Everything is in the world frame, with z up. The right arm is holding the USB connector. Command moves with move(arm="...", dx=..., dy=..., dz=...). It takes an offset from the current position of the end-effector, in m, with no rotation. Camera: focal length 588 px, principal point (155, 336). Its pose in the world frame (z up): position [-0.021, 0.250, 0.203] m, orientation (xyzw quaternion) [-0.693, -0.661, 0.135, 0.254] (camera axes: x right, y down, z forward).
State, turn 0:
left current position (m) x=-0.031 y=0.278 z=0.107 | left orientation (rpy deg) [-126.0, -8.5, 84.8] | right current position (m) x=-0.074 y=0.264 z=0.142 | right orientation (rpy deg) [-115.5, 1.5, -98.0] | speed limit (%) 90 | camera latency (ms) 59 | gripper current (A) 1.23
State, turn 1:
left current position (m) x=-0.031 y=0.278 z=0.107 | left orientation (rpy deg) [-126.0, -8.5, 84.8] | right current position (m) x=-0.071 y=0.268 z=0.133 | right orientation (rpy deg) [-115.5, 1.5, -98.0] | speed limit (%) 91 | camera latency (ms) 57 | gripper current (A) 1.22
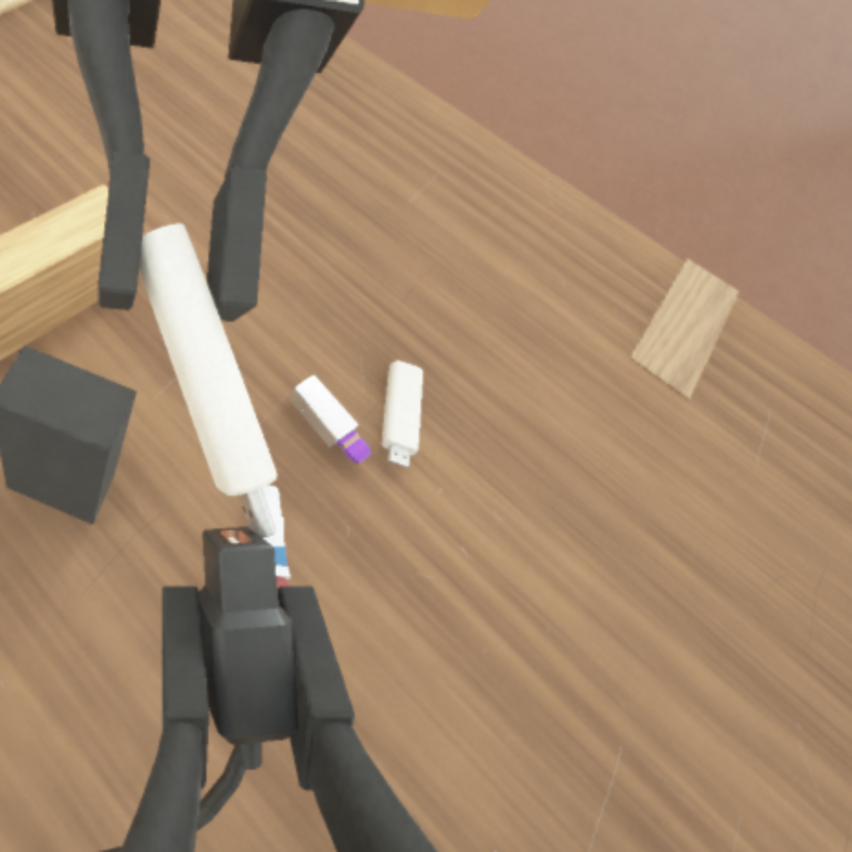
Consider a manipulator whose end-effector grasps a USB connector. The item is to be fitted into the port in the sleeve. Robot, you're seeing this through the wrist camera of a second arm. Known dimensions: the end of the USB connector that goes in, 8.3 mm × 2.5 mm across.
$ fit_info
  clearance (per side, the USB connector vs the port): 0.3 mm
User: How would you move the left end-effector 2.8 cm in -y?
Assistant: move(arm="left", dx=0.000, dy=-0.028, dz=0.000)
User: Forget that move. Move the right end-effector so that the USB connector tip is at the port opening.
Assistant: move(arm="right", dx=0.000, dy=-0.004, dz=-0.001)
